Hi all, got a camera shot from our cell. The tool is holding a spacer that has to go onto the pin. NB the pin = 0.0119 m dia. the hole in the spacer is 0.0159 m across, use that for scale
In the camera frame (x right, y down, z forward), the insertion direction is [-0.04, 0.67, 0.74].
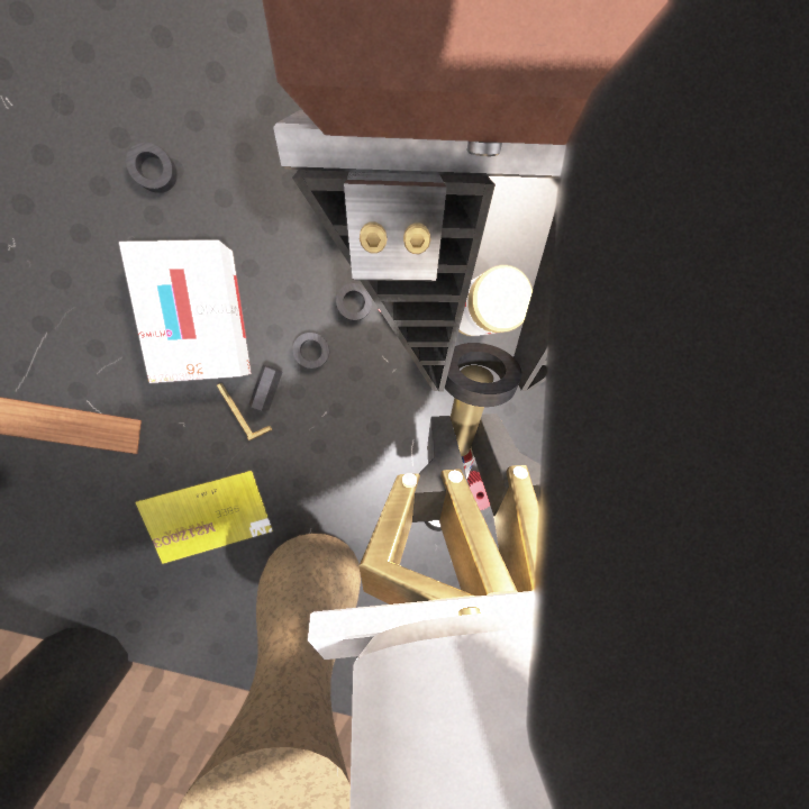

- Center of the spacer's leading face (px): [477, 379]

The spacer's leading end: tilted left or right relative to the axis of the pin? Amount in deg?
0°
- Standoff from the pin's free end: 0.2 mm
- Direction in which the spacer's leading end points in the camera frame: [-0.04, 0.67, 0.74]
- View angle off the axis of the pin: 50°

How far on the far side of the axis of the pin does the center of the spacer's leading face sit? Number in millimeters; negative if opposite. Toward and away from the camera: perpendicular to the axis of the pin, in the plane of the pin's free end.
-1.9

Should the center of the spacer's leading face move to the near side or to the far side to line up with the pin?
Far side

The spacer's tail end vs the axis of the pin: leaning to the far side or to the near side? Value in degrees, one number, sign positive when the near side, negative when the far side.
0
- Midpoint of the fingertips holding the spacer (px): [478, 378]
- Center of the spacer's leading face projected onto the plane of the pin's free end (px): [477, 379]
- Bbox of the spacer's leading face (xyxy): [440, 355, 516, 407]
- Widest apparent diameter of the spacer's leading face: 77 px
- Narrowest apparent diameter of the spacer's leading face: 50 px
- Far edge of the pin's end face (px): [479, 365]
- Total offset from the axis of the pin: 2.0 mm
